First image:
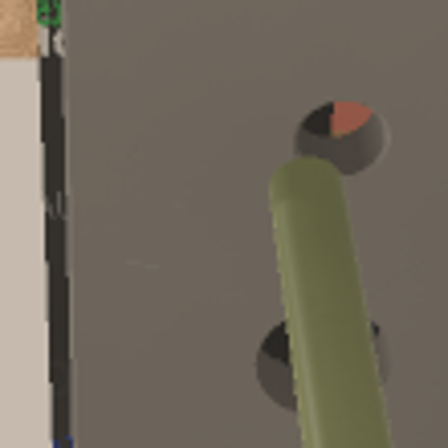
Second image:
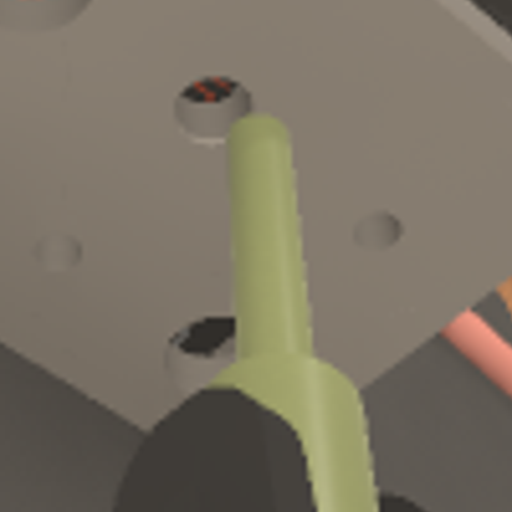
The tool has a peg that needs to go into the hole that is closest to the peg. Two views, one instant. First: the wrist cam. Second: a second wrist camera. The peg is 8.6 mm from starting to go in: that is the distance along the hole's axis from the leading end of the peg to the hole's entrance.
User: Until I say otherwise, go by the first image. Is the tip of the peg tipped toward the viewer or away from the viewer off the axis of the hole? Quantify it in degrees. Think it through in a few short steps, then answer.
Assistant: If it were straight, the peg would be seen about 34° from end-on
It's seen about 39° from end-on
Its rear end leans 39 - 34 = 5° away from the viewer, so its tip points toward the viewer
=> Toward, 5°
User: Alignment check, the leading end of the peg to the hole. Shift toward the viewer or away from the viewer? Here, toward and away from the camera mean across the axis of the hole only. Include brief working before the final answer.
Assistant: The first image: tip at (306, 186), hole at (341, 141)
The second image: tip at (257, 140), hole at (214, 111)
Let g be the gap along the axis, d the offset away from the first image's camera, and s the offset to the right in the first image
s ≈ -3.7 mm
In the first image it looks 3.0 mm out along the axis: 0.54 g + 0.84 d + 0.02 s = 3.0
In the second image it looks 3.6 mm out along the axis: 0.57 g - 0.51 d + 0.64 s = 3.6
Solving: g = 8.7 mm, d = -1.9 mm
=> Away
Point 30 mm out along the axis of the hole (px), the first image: (387, 356)
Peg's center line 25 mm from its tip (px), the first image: (340, 402)
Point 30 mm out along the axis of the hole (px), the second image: (246, 305)
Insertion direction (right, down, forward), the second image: [0.00, -0.56, 0.83]
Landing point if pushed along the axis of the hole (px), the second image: (248, 92)
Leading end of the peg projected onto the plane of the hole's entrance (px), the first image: (296, 132)
